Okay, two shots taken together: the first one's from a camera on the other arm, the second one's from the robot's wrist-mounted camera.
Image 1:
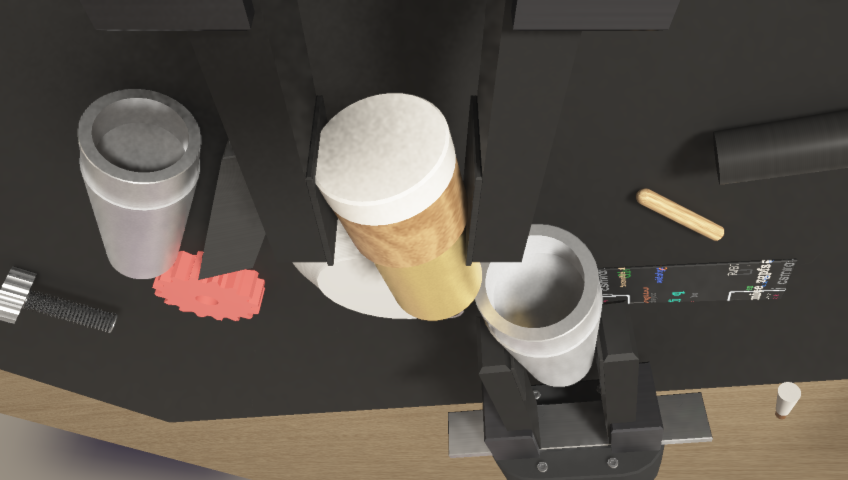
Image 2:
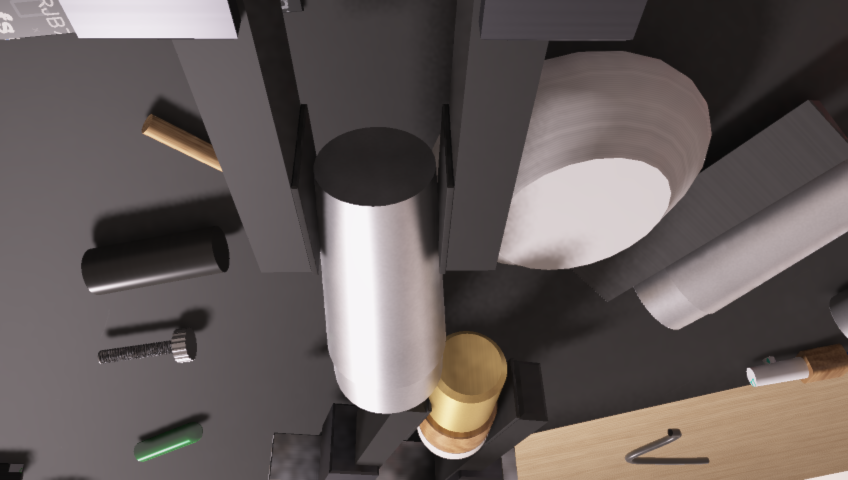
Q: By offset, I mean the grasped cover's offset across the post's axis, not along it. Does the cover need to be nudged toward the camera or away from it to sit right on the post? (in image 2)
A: Away from it
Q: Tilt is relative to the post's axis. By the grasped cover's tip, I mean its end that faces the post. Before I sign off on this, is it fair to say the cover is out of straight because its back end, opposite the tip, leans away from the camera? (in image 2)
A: Yes
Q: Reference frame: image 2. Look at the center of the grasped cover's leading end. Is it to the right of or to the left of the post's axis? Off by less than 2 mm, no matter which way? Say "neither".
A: left
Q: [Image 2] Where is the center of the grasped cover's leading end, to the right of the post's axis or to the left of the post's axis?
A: left
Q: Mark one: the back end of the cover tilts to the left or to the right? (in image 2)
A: left
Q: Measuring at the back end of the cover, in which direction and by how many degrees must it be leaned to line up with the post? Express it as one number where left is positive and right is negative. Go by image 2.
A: -4°
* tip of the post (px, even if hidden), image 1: (437, 281)
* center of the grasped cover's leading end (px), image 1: (534, 280)
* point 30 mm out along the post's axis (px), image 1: (457, 325)
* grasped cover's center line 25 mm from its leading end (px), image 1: (542, 307)
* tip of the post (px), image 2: (469, 363)
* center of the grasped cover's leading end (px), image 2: (388, 364)
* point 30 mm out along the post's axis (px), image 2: (480, 322)
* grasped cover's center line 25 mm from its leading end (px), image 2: (385, 319)
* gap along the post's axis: 2.7 mm
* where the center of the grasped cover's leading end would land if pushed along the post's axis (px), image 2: (388, 367)
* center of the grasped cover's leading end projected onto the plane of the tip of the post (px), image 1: (533, 275)
